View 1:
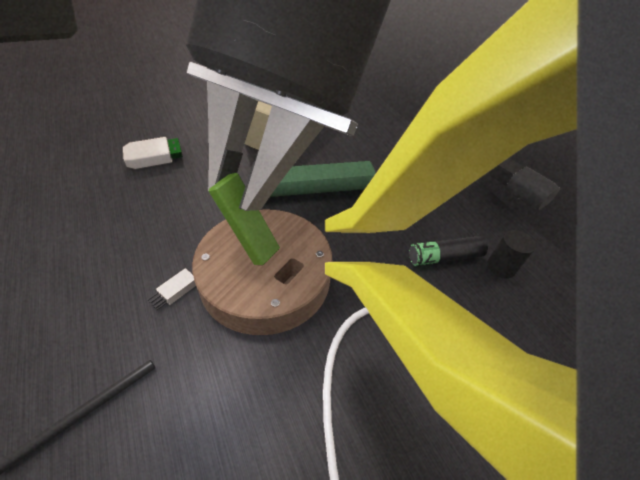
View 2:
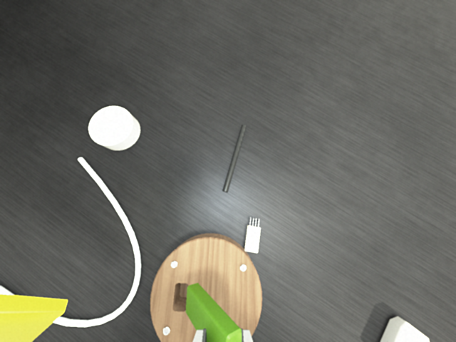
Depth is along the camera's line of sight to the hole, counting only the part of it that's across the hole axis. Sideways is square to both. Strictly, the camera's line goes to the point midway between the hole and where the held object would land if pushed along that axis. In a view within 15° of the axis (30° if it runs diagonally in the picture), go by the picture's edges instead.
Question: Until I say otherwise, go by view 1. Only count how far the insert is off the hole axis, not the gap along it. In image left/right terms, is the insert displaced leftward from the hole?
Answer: Yes
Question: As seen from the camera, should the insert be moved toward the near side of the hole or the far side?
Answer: near
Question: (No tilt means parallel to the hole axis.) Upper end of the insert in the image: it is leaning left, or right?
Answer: left
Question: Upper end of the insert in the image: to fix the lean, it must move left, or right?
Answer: right
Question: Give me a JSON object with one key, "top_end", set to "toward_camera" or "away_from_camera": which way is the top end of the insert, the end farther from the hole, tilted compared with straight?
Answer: {"top_end": "away_from_camera"}
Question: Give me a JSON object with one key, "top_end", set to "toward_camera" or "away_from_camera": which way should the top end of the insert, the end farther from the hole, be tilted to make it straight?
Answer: {"top_end": "toward_camera"}
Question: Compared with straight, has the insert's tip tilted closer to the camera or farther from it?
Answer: Closer to the camera.
